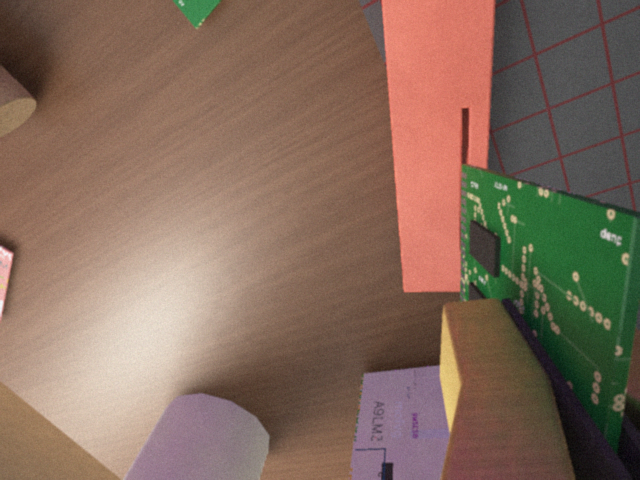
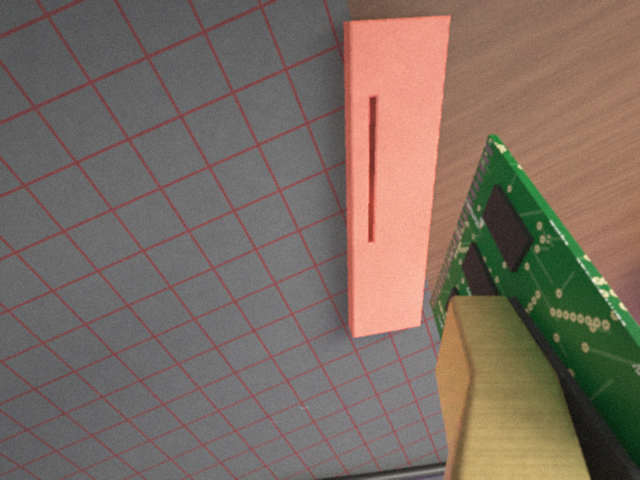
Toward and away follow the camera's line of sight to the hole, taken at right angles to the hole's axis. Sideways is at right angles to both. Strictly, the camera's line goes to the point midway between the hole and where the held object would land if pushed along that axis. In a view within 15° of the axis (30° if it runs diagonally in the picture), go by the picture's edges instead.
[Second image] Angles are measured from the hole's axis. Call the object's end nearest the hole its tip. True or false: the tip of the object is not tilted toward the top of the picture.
False
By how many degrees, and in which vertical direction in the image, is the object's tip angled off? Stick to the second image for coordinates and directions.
15° up
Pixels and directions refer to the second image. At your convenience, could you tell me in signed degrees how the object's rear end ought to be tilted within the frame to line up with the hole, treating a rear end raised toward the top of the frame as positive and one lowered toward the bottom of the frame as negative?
+15°
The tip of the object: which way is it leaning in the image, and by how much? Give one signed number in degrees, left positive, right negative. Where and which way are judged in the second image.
-9°
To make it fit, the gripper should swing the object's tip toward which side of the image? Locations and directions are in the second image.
Left
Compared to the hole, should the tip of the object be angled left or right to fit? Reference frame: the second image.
Left.
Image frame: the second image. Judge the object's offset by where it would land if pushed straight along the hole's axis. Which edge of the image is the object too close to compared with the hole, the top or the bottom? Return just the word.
top
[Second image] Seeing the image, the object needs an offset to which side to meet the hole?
The left
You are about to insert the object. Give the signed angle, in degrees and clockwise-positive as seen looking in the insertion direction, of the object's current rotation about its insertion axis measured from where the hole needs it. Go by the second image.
+3°
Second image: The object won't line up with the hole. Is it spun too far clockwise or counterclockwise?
It's spun 3° too far clockwise.
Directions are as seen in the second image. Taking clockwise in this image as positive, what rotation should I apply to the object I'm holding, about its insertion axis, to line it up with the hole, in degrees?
-3°
